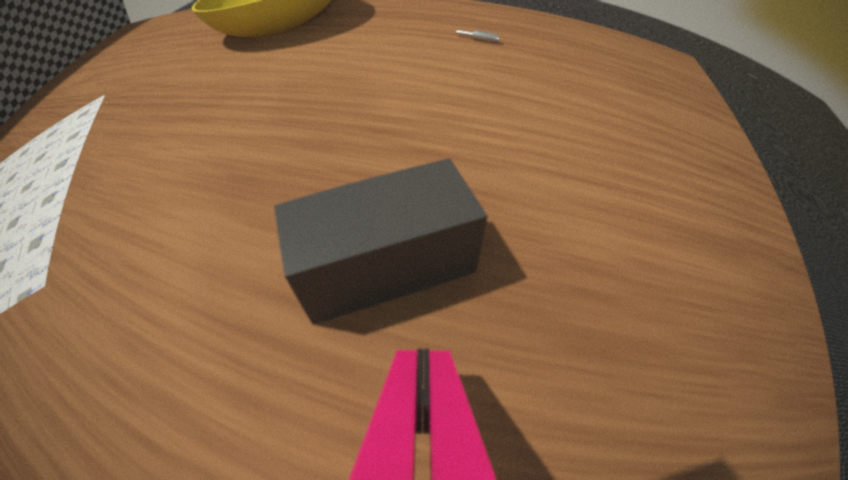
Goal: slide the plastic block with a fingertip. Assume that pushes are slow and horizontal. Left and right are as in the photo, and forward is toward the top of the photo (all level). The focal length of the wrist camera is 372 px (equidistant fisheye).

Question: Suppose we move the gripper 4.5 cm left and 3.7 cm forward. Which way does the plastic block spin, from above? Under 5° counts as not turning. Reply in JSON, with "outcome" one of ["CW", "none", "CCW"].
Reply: {"outcome": "CW"}

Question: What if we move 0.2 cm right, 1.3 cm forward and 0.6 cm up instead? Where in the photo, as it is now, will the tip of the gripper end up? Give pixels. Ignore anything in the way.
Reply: (430, 322)

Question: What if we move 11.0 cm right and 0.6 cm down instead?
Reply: (681, 347)
